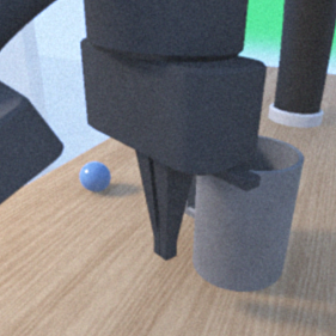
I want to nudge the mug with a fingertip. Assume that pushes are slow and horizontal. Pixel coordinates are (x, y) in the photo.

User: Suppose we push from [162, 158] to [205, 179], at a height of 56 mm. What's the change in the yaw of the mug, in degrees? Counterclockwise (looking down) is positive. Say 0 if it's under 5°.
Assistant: 0
